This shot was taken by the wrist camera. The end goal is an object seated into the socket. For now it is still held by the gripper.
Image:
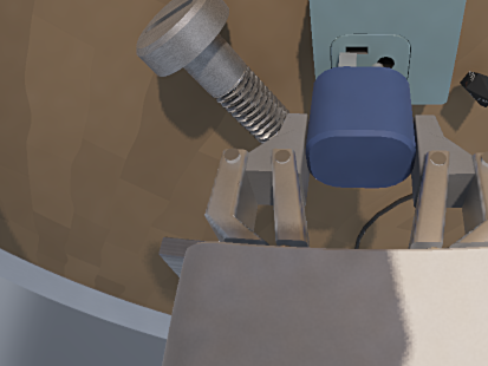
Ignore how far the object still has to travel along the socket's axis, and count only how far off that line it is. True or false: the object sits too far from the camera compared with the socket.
True
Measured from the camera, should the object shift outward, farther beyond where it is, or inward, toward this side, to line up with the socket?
Inward
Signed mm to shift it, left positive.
-3.3 mm
